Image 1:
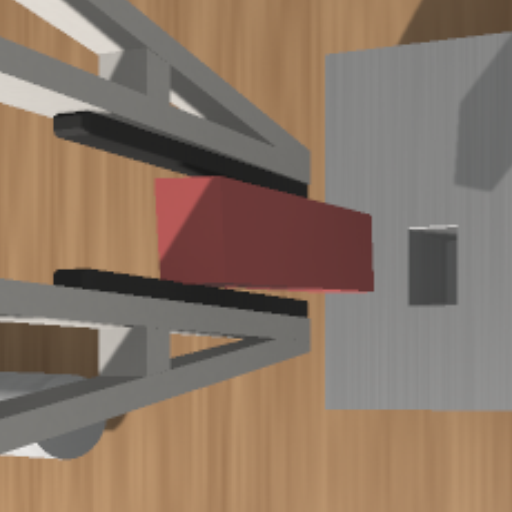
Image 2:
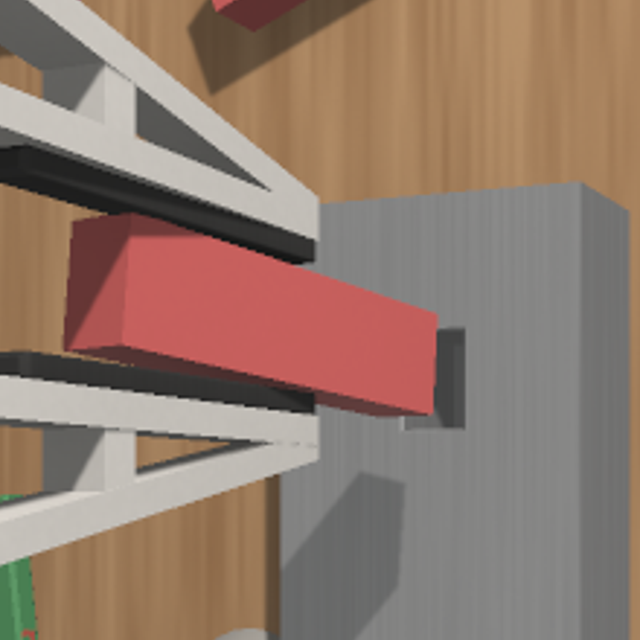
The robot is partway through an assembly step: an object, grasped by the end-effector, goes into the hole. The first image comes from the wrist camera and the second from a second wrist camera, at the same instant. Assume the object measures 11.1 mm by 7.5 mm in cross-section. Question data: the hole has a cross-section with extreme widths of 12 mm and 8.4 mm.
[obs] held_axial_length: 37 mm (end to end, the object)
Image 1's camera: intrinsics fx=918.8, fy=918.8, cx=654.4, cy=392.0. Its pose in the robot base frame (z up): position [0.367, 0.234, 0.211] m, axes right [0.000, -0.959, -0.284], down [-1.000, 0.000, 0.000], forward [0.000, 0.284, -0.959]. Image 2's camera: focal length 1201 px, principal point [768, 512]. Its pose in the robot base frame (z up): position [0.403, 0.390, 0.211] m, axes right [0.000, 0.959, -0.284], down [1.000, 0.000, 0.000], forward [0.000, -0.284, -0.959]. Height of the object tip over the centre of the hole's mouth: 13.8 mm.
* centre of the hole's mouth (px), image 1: [432, 266]
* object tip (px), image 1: [348, 254]
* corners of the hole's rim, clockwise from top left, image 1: [408, 229], [456, 226], [456, 303], [408, 304]
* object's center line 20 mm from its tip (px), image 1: [274, 243]
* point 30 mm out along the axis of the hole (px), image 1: [310, 234]
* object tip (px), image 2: [408, 366]
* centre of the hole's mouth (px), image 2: [432, 380]
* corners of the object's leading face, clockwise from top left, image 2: [385, 319], [437, 313], [432, 414], [380, 417]
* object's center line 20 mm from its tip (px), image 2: [261, 326]
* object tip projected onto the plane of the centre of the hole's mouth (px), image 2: [474, 379]
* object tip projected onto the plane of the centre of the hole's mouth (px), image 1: [400, 266]
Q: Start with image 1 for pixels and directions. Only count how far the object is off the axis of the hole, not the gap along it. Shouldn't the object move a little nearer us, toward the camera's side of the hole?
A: Yes
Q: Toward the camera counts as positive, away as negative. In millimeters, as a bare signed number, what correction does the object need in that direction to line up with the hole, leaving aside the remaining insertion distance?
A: 5.6
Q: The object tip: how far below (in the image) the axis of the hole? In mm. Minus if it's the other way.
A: 1.3
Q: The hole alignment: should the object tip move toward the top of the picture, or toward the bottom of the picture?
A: up
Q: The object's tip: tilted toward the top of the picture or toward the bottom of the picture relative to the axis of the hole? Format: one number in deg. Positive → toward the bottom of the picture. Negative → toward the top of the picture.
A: -2
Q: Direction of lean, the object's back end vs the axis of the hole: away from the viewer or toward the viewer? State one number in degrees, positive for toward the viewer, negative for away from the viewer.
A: 10
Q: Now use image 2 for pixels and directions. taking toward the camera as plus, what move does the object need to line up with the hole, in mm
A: -5.6 mm
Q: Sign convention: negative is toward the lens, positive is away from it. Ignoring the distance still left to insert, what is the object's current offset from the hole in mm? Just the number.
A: -5.6
